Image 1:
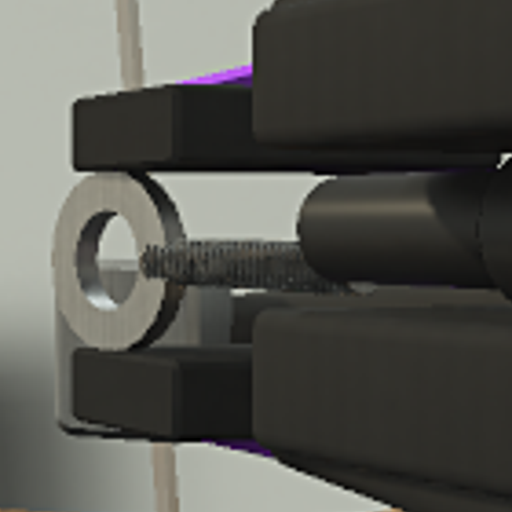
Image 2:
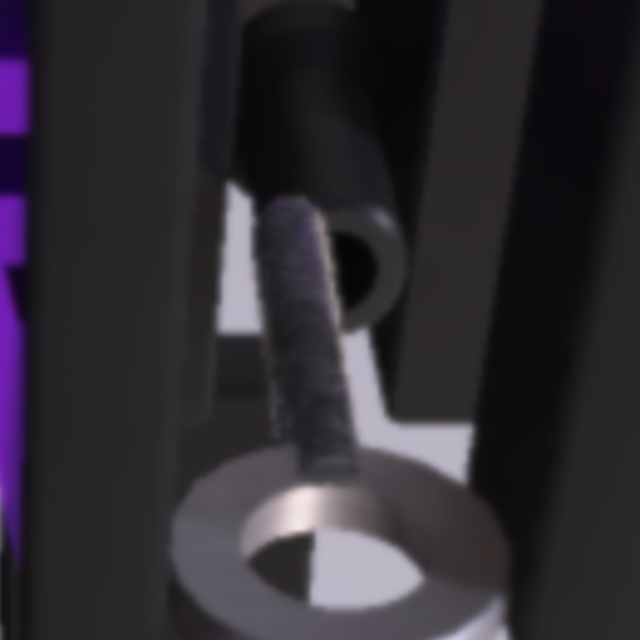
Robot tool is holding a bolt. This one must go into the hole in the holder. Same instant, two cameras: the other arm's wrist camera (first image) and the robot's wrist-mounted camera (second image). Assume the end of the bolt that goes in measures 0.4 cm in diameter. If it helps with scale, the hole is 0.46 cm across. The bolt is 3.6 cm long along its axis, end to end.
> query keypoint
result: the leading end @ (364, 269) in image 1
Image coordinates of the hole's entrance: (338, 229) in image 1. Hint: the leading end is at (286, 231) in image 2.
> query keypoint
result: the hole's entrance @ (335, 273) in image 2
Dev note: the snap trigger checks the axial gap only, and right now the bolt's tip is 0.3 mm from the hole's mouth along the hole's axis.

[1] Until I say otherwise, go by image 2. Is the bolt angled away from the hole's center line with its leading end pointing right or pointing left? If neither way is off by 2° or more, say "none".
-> none
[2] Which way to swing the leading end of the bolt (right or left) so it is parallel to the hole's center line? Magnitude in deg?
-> left, 1°
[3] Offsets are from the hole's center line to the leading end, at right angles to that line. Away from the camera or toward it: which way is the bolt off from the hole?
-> toward
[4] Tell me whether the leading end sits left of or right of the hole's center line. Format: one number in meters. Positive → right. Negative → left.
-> -0.0021
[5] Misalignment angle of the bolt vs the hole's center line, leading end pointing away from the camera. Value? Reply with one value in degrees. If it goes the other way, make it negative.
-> -5
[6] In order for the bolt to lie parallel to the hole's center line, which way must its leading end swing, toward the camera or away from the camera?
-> away
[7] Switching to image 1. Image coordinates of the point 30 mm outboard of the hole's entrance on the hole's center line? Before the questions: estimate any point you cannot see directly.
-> (104, 229)
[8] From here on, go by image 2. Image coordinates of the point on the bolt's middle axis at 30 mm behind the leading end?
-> (339, 600)
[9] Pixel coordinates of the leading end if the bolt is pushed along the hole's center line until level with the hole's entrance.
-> (286, 228)
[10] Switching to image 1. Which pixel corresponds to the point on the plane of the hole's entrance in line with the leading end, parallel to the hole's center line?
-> (367, 269)
